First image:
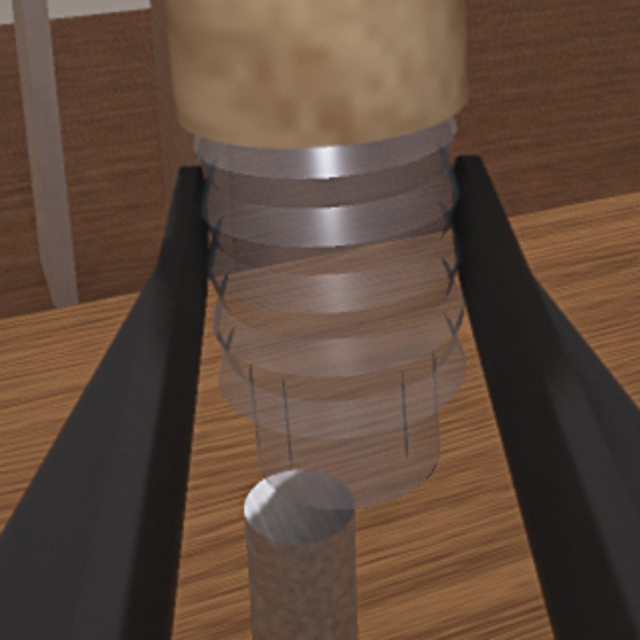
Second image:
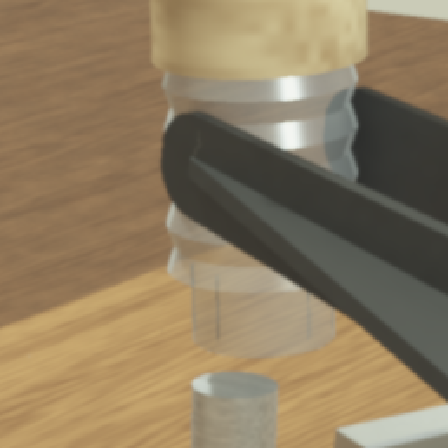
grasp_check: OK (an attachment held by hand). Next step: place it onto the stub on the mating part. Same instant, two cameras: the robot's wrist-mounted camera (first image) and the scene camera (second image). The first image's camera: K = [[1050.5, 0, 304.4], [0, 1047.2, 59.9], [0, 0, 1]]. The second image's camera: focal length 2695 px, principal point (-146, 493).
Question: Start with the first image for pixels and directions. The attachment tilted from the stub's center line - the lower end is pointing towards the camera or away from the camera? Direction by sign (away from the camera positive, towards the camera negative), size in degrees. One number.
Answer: -1

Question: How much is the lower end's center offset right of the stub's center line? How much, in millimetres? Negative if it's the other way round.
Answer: 6

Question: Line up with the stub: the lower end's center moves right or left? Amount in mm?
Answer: Left, 6 mm

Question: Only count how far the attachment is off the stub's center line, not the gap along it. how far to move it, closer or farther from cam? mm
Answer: closer, 1 mm

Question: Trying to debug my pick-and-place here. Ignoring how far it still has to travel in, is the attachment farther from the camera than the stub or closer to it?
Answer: Farther

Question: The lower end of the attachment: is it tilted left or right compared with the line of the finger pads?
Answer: Right

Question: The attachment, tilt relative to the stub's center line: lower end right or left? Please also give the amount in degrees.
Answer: Right, 2°

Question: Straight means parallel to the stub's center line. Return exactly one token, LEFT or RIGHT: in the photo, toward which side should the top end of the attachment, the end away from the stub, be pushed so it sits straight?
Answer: RIGHT
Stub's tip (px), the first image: (299, 505)
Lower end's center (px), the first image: (348, 450)
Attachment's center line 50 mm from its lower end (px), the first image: (318, 57)
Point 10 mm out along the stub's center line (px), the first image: (296, 434)
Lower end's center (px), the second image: (263, 337)
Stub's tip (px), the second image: (235, 384)
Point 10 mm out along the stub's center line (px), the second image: (236, 324)
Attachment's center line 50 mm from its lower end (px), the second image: (258, 24)
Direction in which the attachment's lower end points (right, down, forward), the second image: [0.07, 0.93, 0.35]
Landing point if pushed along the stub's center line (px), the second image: (262, 375)
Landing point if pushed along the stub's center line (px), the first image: (349, 495)

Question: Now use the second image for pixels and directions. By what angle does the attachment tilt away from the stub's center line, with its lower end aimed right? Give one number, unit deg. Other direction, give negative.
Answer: 3

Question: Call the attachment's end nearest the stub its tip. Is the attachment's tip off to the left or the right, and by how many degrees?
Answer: The right, 3°
